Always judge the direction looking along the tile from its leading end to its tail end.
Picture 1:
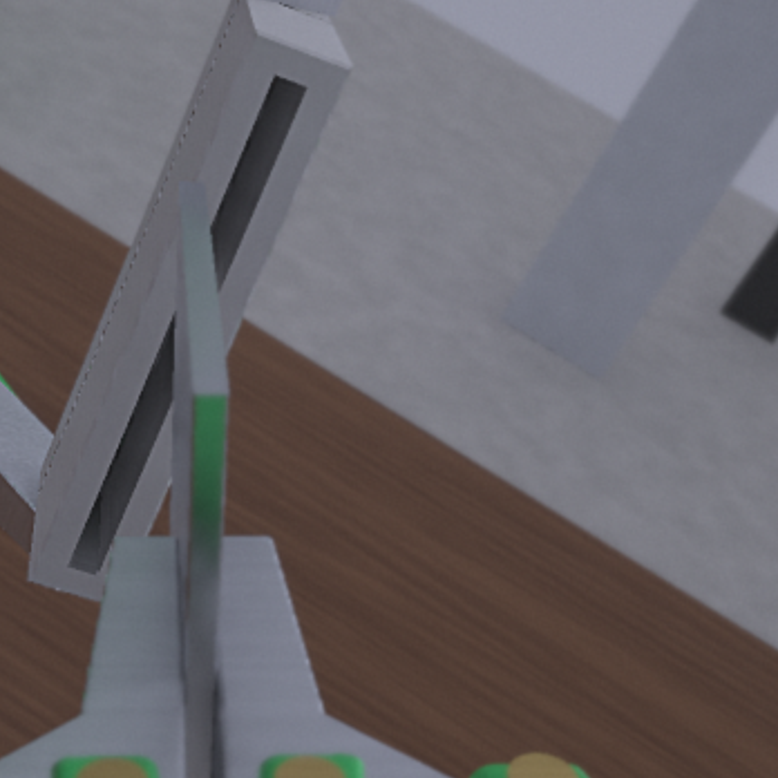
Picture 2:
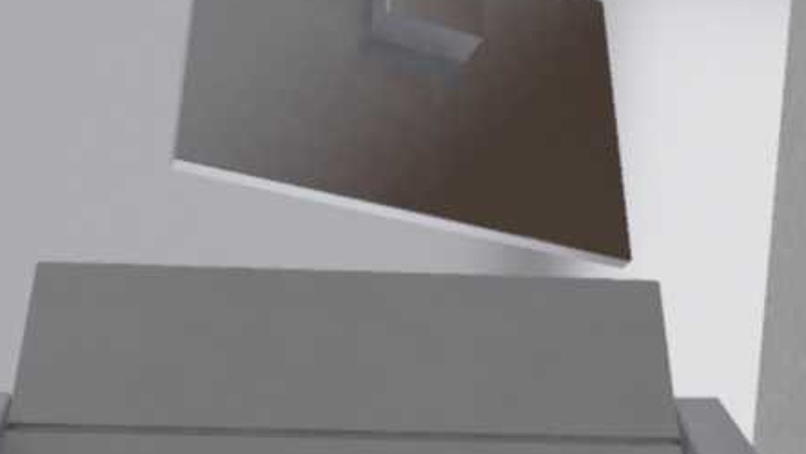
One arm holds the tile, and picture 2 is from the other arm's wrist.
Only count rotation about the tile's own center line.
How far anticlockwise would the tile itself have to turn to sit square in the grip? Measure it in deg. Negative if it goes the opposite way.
0.2
